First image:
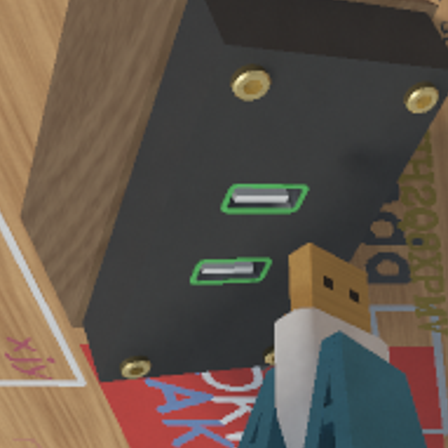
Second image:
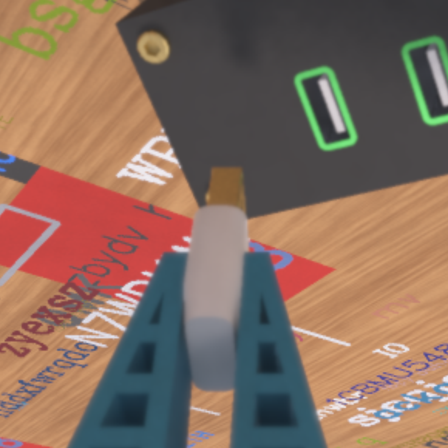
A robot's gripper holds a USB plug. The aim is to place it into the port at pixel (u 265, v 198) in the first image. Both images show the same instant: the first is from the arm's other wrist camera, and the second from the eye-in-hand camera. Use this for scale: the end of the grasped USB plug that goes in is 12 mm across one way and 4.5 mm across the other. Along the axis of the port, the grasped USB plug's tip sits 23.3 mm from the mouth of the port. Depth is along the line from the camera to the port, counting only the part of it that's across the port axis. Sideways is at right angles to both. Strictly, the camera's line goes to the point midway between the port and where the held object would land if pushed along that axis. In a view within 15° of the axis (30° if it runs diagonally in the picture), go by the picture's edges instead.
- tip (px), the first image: (328, 263)
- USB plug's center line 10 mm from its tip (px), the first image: (332, 321)
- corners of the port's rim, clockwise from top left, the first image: (234, 187), (303, 188), (293, 208), (225, 208)
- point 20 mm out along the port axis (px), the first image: (305, 292)
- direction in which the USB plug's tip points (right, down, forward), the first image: [-0.11, -0.86, 0.50]
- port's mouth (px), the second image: (326, 109)
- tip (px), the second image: (230, 196)
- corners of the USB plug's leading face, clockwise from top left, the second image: (212, 166), (242, 166), (246, 225), (218, 225)
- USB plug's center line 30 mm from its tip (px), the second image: (213, 346)
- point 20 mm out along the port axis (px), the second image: (297, 161)
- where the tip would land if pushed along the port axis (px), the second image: (270, 134)
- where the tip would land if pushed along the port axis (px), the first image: (277, 149)

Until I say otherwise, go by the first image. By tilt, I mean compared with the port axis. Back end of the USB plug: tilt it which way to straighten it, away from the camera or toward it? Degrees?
Away from the camera, 3°

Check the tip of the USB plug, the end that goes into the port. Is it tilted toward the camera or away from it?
Away from it

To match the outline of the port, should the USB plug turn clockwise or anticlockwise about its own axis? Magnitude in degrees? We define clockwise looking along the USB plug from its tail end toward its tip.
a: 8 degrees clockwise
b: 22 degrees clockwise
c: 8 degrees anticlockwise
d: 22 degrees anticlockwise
d

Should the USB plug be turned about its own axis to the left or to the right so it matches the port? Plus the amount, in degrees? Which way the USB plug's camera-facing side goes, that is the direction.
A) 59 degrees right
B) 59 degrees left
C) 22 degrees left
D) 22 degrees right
C

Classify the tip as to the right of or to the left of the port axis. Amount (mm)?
right, 5.0 mm

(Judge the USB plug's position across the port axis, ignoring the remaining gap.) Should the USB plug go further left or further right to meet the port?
left

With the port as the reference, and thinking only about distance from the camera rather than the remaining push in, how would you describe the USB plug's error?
Closer to the camera than the target

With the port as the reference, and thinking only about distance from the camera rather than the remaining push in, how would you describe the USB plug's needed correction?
Further from the camera

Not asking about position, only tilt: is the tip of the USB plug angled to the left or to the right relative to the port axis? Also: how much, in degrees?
right, 17 degrees

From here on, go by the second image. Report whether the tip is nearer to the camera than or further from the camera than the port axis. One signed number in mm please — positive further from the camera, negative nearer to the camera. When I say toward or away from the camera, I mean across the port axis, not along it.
9.7

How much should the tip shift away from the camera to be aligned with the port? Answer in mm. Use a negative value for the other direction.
-9.7
